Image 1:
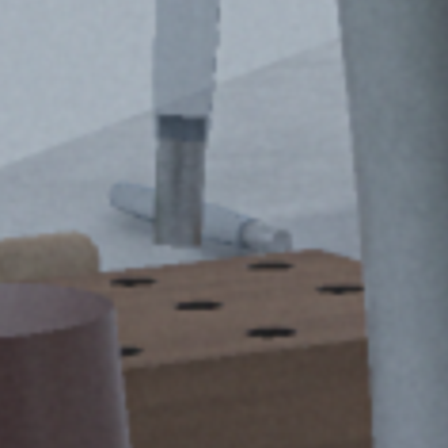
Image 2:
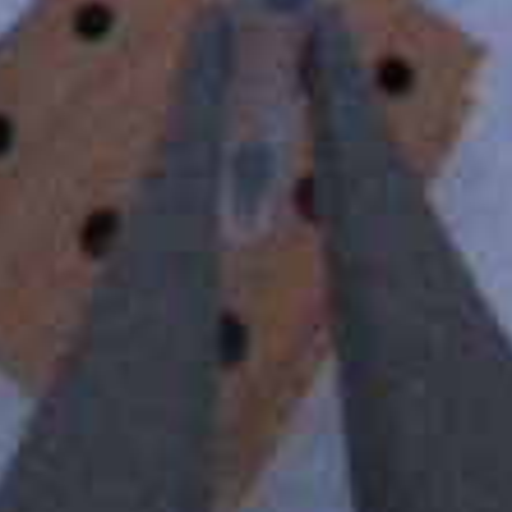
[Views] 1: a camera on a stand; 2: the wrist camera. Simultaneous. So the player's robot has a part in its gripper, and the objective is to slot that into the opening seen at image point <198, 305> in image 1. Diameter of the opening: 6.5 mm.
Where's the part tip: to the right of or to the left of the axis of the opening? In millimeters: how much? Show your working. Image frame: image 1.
Leading end at (176, 245), opening at (198, 305)
Gap along the axis ≈ 11.2 mm
Pushed straight in, it lands at (179, 334)
Its miss has a component of 20.0 px to the left
Scale that way ≈ 7.79 px/mm
Offset = 20.0 / 7.79 = 2.6 mm
So: Left, 2.6 mm
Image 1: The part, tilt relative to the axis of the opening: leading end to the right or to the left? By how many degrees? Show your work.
Leading end at (176, 245)
20 mm back along its center line: (184, 83)
If it were straight, that would be at (172, 84)
The difference has a component of 11.4 px to the right
At about 8.03 px/mm, that's 11.4 / 8.03 = 1.4 mm
Its back end leans asin(1.4 / 20) = 4° that way, so its leading end points to the left
So: Left, 4°
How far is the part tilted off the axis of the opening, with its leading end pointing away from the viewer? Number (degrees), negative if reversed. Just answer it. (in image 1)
-6
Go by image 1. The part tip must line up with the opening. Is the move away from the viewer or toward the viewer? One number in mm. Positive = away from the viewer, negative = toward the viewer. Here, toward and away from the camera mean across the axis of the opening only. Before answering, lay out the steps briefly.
Image 1: leading end at (176, 245), opening at (198, 305)
Image 2: leading end at (244, 217), opening at (199, 105)
Let g be the gap along the axis, d the offset away from image 1's camera, and s the offset to the right in image 1
s ≈ -2.6 mm
In image 1 it looks 7.6 mm out along the axis: 0.98 g + 0.18 d = 7.6
In image 2 it looks -13.7 mm out along the axis: 0.29 g + 0.85 d + 0.44 s = -13.7
Solving: g = 11.2 mm, d = -18.6 mm
So: 18.6
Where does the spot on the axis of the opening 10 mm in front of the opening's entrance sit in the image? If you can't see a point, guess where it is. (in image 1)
(196, 230)
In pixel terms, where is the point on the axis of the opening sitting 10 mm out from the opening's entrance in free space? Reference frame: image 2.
(200, 83)
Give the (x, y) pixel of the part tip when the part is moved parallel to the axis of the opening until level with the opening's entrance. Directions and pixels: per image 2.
(241, 235)
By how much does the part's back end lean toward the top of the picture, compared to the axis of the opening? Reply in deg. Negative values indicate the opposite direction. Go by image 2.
8
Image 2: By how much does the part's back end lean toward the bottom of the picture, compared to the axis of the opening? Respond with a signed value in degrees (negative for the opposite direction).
-8
